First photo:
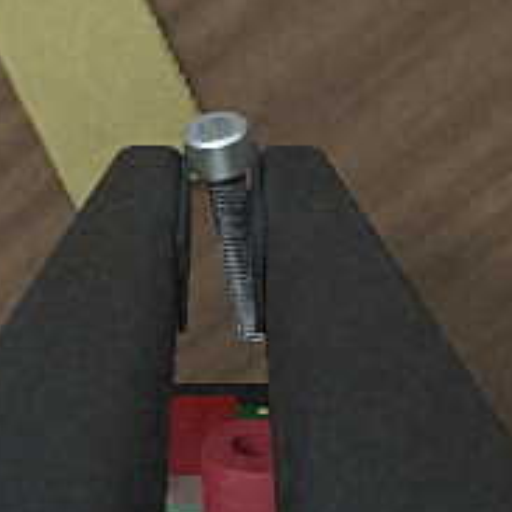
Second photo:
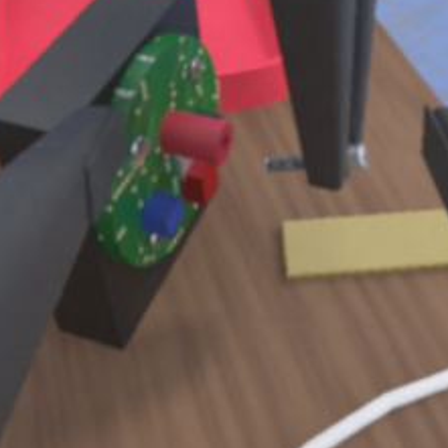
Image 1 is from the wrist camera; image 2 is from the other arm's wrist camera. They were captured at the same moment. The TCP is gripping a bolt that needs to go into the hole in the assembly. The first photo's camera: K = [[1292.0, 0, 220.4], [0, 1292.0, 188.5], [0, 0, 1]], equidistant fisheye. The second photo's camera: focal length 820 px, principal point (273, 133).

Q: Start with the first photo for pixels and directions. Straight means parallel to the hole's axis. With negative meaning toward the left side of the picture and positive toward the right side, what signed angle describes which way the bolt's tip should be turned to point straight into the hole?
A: -10°
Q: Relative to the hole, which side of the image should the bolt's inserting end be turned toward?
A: Left
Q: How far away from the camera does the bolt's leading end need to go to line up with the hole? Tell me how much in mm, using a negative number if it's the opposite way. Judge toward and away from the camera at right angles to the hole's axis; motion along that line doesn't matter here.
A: -4.0
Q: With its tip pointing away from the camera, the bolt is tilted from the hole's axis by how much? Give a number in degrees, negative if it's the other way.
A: 15
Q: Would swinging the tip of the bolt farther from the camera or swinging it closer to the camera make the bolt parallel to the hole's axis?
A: closer
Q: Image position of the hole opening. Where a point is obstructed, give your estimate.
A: (256, 444)
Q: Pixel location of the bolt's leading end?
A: (257, 329)
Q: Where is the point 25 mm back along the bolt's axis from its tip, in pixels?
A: (215, 127)
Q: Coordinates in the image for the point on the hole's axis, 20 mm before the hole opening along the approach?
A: (258, 270)
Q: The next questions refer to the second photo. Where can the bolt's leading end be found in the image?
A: (267, 165)
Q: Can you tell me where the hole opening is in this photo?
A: (224, 144)
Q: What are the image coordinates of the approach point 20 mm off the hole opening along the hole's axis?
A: (298, 161)
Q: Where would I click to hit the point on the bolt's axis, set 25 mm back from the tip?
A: (363, 156)
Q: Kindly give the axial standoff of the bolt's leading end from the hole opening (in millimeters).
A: 11.6 mm
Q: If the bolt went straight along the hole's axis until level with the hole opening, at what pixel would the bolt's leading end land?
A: (225, 156)
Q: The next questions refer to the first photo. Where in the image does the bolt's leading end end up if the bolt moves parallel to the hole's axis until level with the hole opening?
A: (256, 426)
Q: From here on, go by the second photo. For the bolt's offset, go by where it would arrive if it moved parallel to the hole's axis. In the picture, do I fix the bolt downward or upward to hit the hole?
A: Fix it upward in the picture.
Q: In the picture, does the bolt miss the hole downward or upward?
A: It misses downward in the picture.
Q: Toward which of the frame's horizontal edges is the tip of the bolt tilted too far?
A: Toward the bottom edge
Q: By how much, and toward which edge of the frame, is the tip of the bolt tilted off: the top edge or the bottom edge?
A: 18° toward the bottom edge
